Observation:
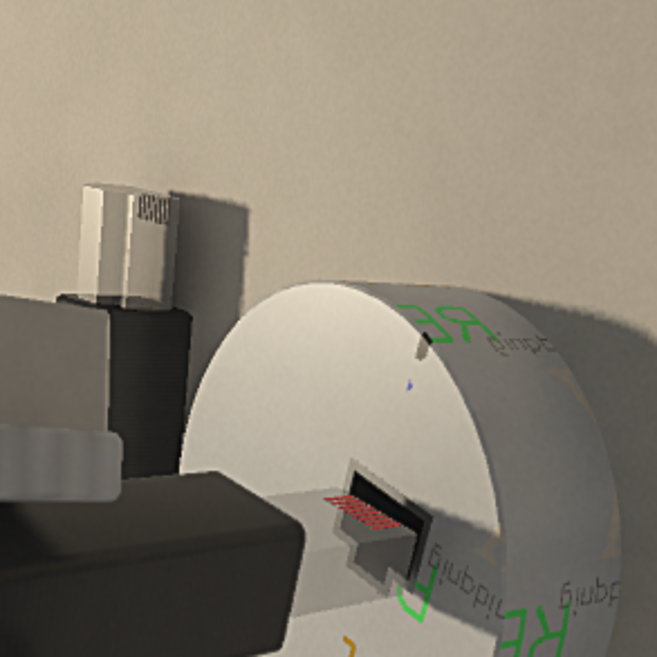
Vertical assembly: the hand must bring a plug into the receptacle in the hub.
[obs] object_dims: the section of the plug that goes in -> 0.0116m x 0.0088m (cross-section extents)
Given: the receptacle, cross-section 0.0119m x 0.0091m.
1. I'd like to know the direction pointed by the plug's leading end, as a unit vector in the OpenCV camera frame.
[0.58, -0.10, 0.81]

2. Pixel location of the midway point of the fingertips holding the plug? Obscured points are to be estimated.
x=40, y=601

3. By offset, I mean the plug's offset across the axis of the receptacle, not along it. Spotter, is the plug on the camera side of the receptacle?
Yes

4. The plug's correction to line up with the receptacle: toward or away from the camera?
Away

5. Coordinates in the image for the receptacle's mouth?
x=381, y=524

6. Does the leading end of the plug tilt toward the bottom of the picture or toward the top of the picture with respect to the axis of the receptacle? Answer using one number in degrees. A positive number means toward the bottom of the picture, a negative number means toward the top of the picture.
-2

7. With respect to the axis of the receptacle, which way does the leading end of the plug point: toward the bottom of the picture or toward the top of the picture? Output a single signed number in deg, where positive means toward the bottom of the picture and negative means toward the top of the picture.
-2

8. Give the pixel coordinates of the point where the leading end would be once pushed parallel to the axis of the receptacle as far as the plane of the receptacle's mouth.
x=400, y=536

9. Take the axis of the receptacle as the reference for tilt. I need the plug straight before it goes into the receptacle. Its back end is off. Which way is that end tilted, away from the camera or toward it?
Toward the camera.

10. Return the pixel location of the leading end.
x=372, y=540

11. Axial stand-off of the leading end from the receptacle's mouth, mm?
3.6 mm

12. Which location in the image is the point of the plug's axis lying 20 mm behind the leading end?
x=204, y=567

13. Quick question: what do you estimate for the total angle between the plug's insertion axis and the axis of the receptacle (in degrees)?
5
